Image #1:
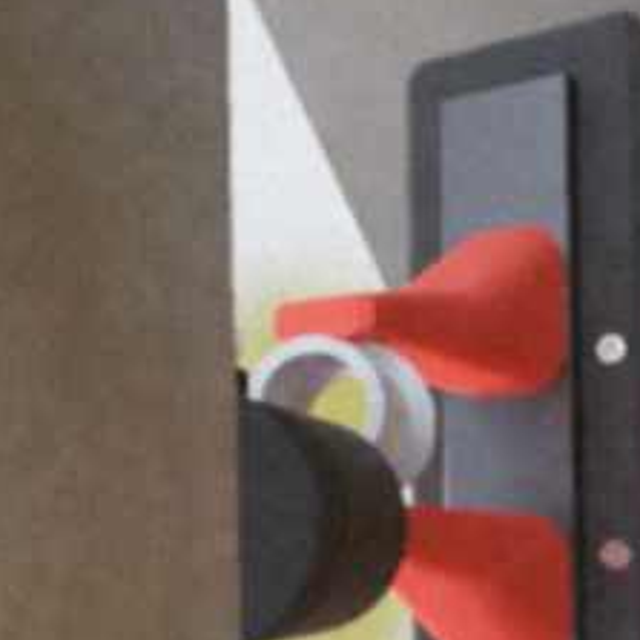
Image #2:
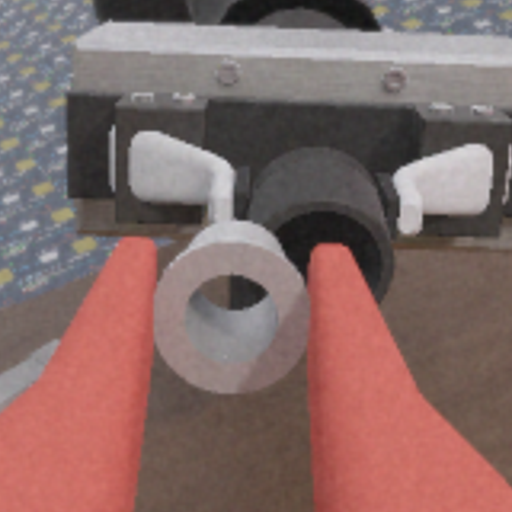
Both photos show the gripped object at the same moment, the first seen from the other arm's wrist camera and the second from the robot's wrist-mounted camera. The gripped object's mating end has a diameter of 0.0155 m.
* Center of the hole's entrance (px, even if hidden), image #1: (306, 526)
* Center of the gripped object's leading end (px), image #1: (312, 407)
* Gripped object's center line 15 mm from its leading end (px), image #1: (342, 420)
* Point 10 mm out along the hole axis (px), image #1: (340, 527)
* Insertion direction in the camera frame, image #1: [-0.34, -0.02, -0.94]
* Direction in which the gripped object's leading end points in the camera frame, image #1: [-0.21, -0.01, -0.98]
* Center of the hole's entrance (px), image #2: (320, 268)
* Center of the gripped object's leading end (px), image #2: (235, 271)
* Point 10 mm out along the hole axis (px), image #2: (324, 297)
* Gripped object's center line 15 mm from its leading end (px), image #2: (232, 302)
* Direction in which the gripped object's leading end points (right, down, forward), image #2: [0.03, -0.36, 0.93]
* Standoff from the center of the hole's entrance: 4 mm
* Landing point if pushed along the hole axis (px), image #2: (235, 259)
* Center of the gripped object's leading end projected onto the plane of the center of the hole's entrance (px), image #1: (297, 402)
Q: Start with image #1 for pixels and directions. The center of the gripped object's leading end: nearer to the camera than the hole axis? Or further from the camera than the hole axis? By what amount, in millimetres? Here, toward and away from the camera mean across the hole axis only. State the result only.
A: Further, 3 mm
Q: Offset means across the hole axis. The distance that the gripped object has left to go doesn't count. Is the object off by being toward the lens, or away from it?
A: Away from the lens, 3 mm.
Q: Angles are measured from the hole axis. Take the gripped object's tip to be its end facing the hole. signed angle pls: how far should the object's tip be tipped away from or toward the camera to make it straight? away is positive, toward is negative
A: +8°
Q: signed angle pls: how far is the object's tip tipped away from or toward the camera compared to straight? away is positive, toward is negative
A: -8°
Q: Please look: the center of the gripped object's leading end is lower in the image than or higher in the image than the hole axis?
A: Higher
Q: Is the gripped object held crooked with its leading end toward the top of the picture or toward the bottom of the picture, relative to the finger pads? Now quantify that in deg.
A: Down, 1°
